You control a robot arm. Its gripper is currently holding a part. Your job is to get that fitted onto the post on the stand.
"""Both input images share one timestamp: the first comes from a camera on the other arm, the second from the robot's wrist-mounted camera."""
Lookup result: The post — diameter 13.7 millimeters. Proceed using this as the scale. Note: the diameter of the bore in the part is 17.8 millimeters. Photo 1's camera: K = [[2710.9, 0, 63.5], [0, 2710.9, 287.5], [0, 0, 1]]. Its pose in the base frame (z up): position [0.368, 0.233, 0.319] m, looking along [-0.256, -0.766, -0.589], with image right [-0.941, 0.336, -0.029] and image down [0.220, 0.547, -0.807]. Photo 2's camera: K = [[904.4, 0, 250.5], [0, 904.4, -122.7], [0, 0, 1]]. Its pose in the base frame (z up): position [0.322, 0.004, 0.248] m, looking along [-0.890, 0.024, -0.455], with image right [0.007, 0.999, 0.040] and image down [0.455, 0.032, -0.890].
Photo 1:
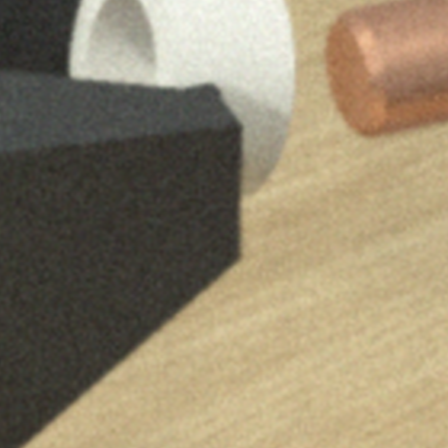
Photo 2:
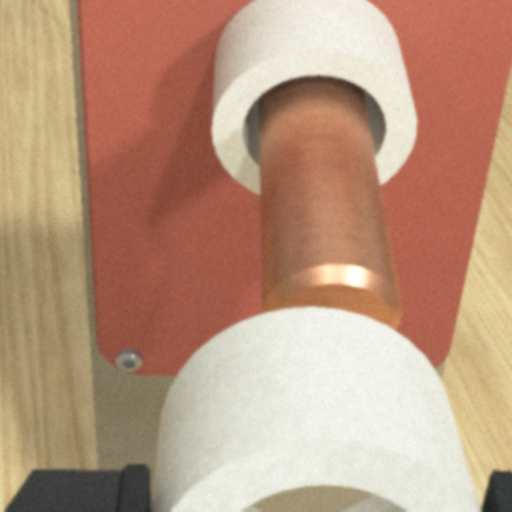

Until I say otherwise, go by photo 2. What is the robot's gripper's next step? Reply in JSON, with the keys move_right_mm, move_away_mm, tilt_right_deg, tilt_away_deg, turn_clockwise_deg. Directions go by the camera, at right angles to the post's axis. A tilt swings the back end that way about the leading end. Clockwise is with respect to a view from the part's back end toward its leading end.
{"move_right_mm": 3.3, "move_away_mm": 0.7, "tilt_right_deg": -2, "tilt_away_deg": 15, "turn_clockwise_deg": 0}
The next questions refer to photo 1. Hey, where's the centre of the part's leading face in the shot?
(239, 79)
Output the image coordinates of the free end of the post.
(347, 77)
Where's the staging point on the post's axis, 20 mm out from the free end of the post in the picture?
(168, 116)
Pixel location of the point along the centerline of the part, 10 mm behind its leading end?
(152, 77)
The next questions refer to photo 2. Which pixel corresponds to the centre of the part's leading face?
(305, 432)
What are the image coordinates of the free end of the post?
(333, 323)
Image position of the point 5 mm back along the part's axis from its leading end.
(310, 483)
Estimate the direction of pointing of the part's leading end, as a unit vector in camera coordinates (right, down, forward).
[-0.02, -0.21, 0.98]
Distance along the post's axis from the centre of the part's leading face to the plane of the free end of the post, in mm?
11 mm
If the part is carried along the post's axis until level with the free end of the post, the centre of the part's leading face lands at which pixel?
(298, 321)
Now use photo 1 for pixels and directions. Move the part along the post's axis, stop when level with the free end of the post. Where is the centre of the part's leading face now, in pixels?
(334, 59)
